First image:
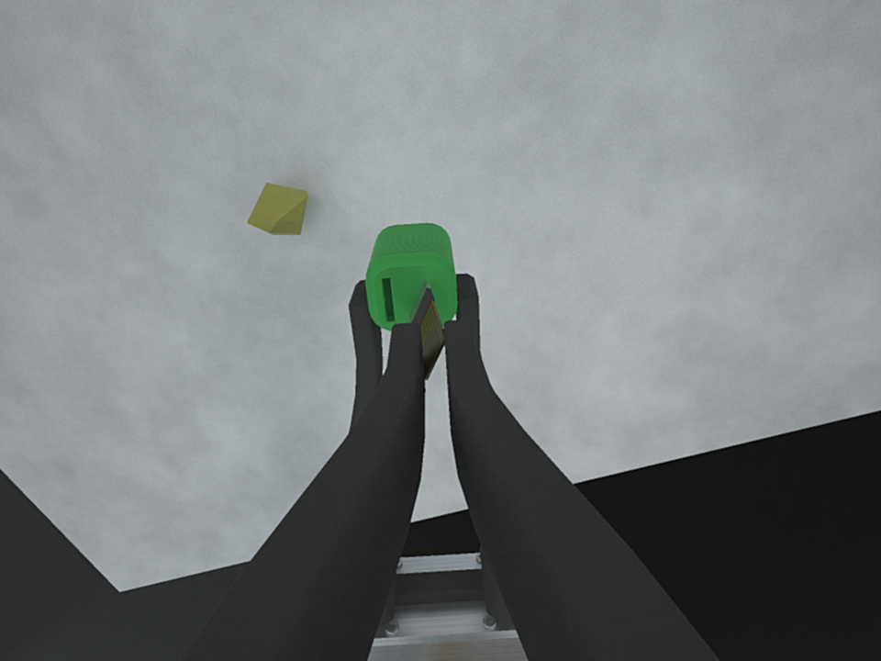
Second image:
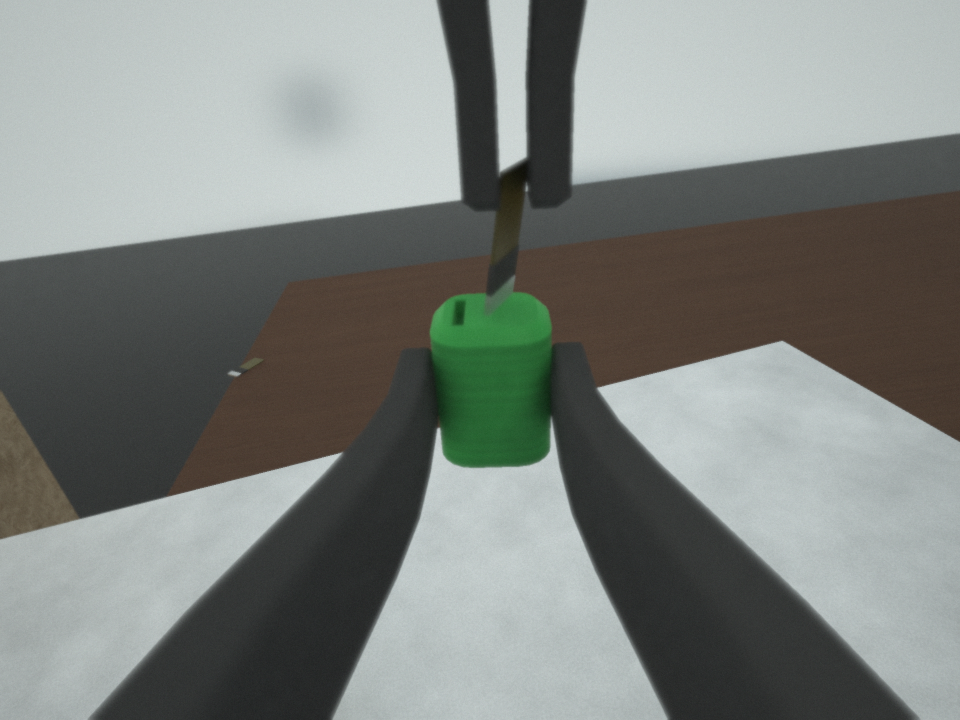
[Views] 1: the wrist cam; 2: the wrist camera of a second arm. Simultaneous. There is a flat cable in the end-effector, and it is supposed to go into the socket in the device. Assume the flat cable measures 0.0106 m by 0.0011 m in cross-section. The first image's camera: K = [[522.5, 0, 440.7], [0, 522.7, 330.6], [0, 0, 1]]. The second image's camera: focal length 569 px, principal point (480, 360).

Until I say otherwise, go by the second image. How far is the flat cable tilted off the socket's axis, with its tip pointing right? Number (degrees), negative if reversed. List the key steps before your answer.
Tip at (498, 303)
20 mm back along its center line: (511, 199)
If it were straight, that would be at (494, 194)
The difference has a component of 16.2 px right
At about 5.93 px/mm, that's 16.2 / 5.93 = 2.7 mm
Its rear end leans asin(2.7 / 20) = 8° that way, so its tip points left
Answer: -8
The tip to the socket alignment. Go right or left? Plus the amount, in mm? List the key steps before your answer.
Tip at (498, 303), socket at (459, 311)
Gap along the axis ≈ 1.1 mm
Pushed straight in, it lands at (498, 308)
Its miss has a component of 39.8 px right
Scale that way ≈ 5.32 px/mm
Offset = 39.8 / 5.32 = 7.5 mm
Answer: 7.5 mm left
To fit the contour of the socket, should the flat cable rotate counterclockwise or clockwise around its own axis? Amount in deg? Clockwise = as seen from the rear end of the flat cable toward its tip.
25° counterclockwise
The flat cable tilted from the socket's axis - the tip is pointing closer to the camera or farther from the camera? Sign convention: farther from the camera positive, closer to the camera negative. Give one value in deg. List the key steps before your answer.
If it were straight, the flat cable would be seen about 67° from end-on
It's seen about 61° from end-on
Its rear end leans 67 - 61 = 6° closer to the camera, so its tip points farther from the camera
Answer: 6
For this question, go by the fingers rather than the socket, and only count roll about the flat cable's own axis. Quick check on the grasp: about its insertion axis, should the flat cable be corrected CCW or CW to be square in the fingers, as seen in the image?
CCW
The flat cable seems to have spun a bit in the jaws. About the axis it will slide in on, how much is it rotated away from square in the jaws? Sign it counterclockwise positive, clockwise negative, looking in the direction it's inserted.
-26°
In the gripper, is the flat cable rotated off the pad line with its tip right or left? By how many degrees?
8° left
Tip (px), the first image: (418, 298)
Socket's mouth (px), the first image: (388, 300)
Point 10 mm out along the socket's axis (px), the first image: (385, 318)
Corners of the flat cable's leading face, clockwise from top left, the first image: (424, 279), (428, 280), (412, 317), (408, 316)
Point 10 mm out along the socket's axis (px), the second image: (455, 260)
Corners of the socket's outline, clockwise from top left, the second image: (455, 299), (466, 299), (463, 324), (451, 325)
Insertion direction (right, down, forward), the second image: [0.05, 0.88, 0.48]
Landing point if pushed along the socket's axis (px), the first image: (418, 296)
